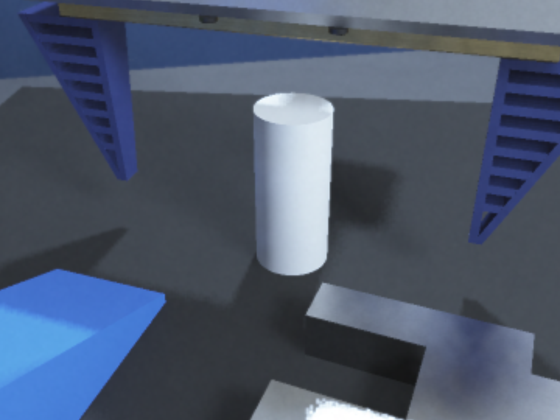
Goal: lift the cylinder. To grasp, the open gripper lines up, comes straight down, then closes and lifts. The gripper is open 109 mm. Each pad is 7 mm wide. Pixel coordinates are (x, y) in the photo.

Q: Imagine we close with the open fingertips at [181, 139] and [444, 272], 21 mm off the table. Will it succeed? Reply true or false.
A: true
